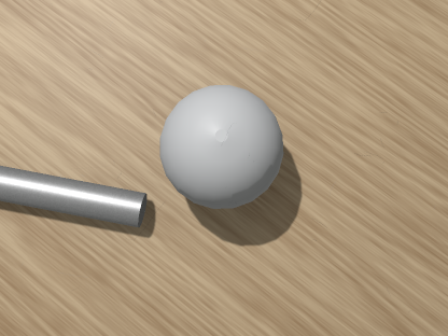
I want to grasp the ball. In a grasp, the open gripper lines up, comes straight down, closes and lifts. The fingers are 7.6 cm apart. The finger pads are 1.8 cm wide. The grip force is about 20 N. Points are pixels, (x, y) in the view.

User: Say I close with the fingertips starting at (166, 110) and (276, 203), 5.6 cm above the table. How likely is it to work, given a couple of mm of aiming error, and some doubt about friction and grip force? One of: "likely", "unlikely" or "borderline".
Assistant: borderline
